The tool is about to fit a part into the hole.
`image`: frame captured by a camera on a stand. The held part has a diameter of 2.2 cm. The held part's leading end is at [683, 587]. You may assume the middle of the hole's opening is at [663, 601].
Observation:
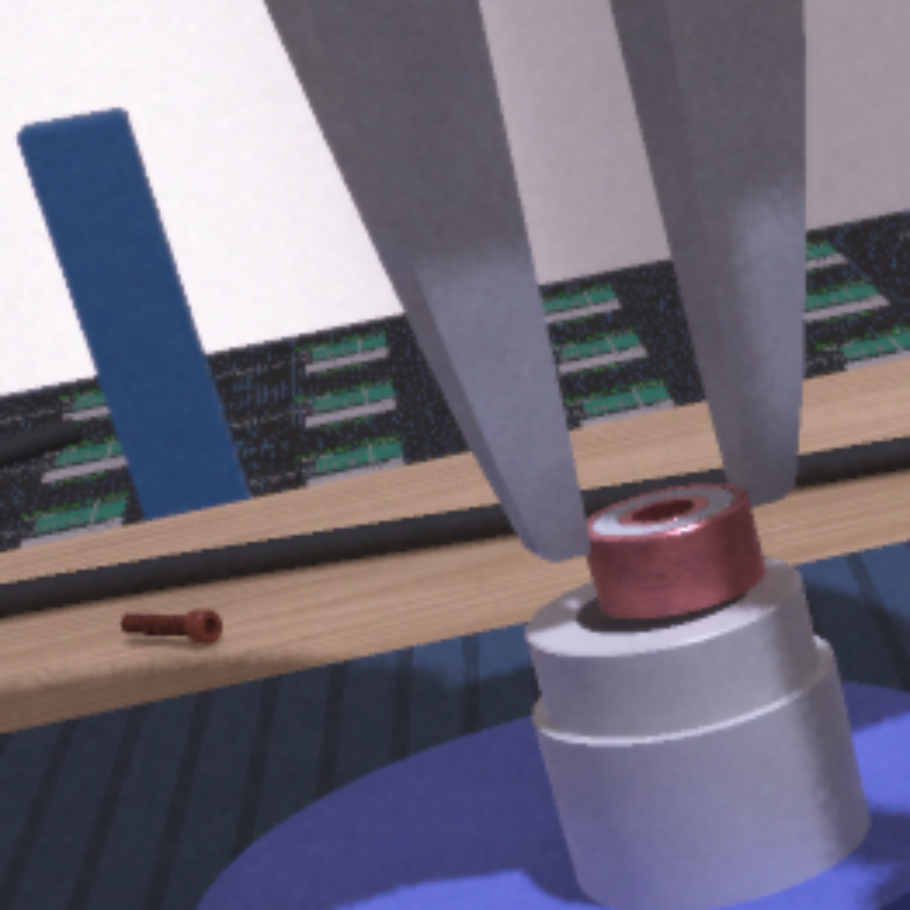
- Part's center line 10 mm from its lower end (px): [664, 513]
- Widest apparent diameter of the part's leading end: 170 px
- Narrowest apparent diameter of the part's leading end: 47 px
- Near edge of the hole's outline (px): [669, 627]
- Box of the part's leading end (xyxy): [600, 558, 766, 618]
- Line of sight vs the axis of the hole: 73 deg
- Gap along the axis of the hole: 0 mm
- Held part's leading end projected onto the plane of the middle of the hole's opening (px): [684, 591]
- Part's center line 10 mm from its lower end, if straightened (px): [665, 514]

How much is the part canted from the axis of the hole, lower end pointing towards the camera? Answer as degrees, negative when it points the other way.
1

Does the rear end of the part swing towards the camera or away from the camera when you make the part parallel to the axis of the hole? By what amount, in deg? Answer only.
1 deg towards

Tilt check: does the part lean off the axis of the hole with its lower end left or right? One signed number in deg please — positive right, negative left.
1

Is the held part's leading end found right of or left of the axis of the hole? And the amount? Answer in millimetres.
3 mm right

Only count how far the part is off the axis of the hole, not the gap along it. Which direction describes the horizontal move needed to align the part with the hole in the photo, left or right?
Left

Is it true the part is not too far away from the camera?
No
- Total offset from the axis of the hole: 4 mm
